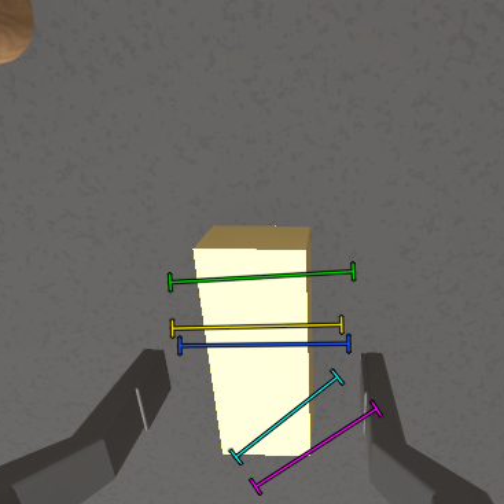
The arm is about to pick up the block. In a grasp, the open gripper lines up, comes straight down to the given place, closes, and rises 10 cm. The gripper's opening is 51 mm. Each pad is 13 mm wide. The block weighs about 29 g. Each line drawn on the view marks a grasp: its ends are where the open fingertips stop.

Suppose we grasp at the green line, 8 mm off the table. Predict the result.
It's held firmly, and lifts cleanly.
